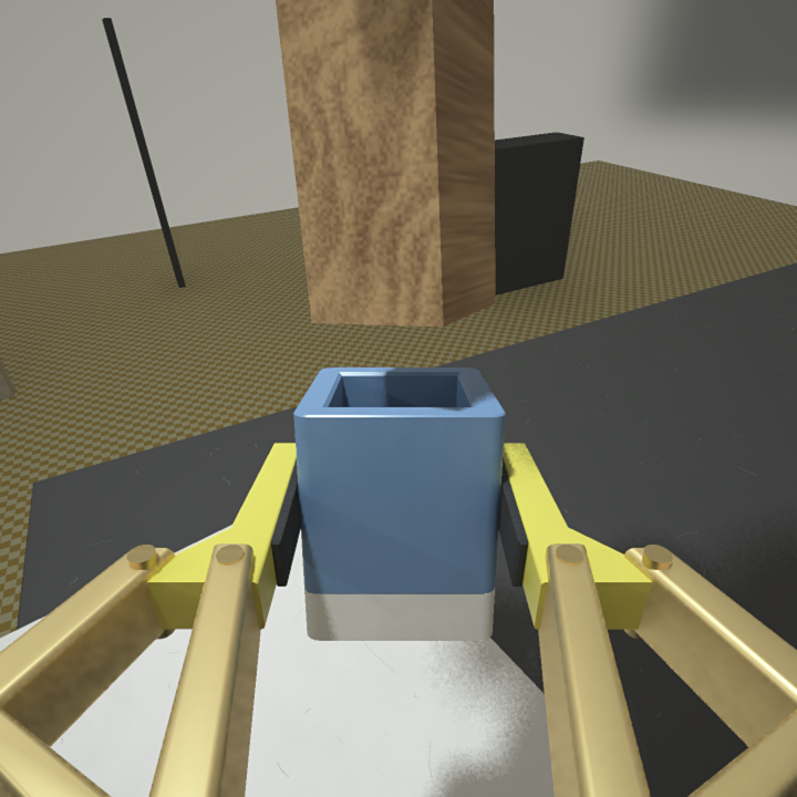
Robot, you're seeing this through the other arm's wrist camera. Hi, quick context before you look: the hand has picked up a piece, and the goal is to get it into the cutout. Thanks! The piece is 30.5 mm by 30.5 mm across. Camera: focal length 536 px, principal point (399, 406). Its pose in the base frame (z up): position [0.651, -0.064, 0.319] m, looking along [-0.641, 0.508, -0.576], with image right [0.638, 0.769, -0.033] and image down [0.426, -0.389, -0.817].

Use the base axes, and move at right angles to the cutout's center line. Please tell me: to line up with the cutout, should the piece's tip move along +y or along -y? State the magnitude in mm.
+y, 0.6 mm
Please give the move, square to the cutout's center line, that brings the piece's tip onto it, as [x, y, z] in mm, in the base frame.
[-3.6, 0.6, -1.0]
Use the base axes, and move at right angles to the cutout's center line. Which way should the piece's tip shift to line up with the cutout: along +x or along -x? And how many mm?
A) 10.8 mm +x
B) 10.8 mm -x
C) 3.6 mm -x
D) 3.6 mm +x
C
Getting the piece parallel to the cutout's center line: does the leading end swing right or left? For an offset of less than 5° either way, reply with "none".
none
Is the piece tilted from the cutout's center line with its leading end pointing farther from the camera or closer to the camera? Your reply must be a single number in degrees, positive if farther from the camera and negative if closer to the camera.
1
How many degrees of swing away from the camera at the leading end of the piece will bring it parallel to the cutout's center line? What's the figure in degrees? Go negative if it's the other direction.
-1
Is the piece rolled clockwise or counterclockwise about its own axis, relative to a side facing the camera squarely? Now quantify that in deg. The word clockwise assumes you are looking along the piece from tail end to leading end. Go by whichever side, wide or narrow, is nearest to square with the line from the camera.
Clockwise, 27°
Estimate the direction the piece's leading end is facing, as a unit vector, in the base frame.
[0.24, -0.16, -0.96]
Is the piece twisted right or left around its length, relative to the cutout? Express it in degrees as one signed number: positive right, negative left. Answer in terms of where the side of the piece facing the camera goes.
-28
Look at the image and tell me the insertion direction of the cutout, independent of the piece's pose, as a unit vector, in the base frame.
[0.22, -0.22, -0.95]
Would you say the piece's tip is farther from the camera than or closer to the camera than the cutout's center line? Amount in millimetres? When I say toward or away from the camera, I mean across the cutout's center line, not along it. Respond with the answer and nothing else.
Closer, 3.3 mm
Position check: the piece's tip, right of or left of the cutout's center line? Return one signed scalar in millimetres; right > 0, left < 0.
1.9
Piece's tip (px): (407, 312)
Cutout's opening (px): (399, 387)
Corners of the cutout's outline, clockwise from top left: (341, 372), (457, 372), (472, 406), (326, 406)
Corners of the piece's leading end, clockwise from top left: (311, 323), (382, 302), (495, 303), (443, 326)
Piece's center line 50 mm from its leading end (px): (393, 54)
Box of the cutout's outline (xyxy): [326, 372, 472, 406]
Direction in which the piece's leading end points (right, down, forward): [0.06, 0.95, 0.31]
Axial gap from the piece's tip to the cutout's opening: 18.2 mm
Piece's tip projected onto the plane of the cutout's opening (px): (407, 391)
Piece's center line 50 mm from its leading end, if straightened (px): (408, 56)
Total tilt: 4°
